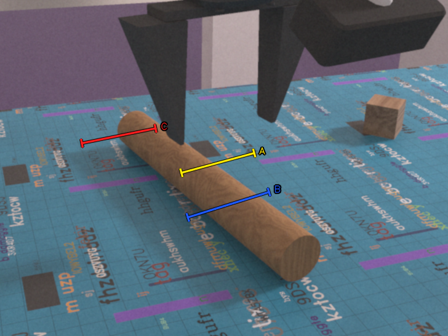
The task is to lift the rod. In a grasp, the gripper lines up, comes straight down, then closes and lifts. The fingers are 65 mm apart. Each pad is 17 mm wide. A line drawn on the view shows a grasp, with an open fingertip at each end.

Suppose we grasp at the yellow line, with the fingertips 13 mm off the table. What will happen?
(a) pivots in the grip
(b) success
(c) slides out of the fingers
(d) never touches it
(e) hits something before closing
e
